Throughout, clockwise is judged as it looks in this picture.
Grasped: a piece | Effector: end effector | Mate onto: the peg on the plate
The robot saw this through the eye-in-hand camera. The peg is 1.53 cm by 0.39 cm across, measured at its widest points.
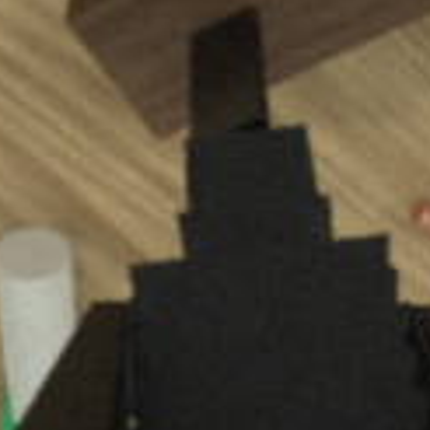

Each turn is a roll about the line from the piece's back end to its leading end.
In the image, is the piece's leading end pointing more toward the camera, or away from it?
away
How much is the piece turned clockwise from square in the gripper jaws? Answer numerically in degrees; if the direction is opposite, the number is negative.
-9
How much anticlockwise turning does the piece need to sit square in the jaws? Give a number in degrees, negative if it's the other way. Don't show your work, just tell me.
-9
